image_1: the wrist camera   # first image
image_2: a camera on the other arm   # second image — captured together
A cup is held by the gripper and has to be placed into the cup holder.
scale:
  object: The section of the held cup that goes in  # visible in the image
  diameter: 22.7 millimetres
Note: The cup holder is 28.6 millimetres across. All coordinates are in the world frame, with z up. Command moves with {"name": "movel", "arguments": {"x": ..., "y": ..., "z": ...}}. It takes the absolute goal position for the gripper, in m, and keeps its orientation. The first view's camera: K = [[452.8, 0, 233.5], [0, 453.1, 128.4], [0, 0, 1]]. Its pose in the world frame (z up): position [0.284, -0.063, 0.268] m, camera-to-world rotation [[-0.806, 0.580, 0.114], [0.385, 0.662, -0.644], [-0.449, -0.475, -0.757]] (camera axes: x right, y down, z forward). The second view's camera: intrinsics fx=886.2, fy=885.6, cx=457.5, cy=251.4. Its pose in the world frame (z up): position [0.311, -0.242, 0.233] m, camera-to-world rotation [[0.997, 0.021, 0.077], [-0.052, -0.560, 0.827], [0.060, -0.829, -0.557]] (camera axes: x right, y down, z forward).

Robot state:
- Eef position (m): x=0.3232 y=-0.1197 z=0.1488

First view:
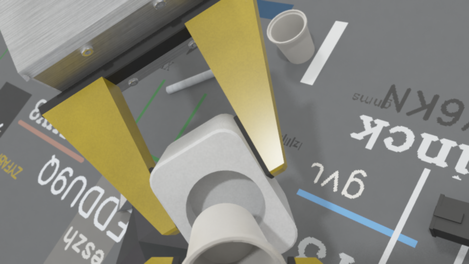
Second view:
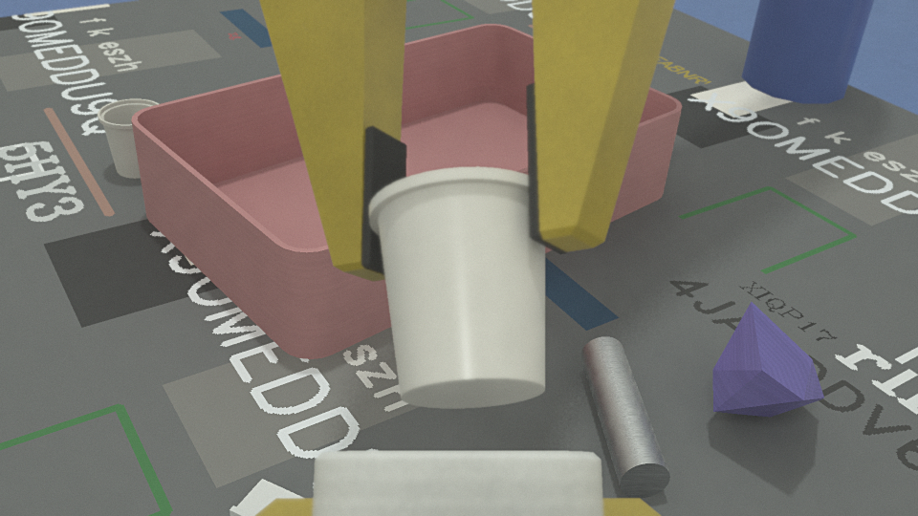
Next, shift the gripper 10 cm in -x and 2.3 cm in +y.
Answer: {"name": "movel", "arguments": {"x": 0.2232, "y": -0.0967, "z": 0.1488}}

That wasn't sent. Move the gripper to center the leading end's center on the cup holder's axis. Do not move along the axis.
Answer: {"name": "movel", "arguments": {"x": 0.3200, "y": -0.1224, "z": 0.1520}}
